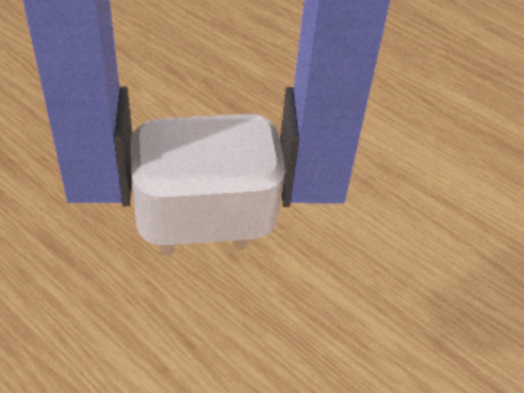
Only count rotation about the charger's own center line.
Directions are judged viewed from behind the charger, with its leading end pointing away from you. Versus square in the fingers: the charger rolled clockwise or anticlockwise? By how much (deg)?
anticlockwise, 6°
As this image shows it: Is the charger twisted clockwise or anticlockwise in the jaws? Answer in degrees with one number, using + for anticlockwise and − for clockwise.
6
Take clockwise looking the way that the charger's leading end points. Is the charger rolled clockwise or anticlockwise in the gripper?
anticlockwise
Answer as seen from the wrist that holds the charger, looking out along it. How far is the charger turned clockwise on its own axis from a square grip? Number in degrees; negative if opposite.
-6
